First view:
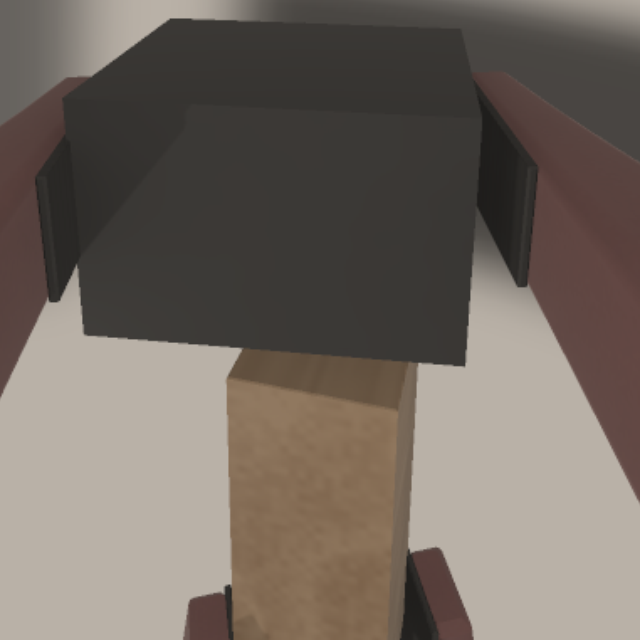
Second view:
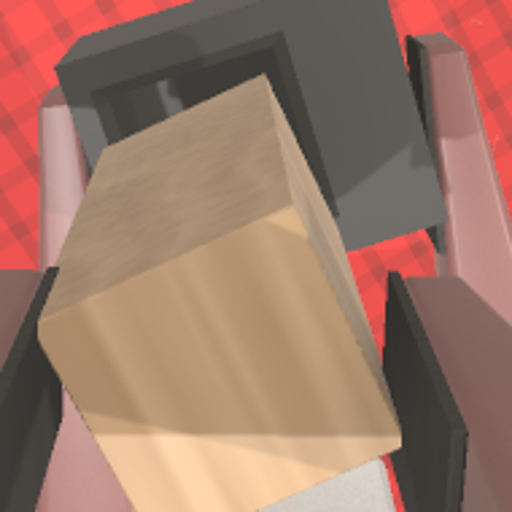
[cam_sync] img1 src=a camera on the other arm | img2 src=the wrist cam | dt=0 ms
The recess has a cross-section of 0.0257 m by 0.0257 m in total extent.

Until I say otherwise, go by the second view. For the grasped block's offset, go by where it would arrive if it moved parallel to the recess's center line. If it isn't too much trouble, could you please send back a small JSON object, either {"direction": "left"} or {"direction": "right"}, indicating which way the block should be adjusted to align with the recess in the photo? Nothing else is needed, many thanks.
{"direction": "left"}
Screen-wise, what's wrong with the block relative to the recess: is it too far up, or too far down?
It's too far down on the screen.
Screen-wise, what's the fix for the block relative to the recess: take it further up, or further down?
Take it further up on the screen.
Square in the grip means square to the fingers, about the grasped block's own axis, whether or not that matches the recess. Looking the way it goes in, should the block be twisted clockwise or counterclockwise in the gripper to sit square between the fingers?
It should be twisted clockwise in the gripper.
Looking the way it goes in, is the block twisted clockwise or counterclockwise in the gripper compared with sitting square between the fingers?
It's twisted counterclockwise in the gripper.
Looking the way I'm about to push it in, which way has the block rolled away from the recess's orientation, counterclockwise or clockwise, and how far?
Counterclockwise, 8°.
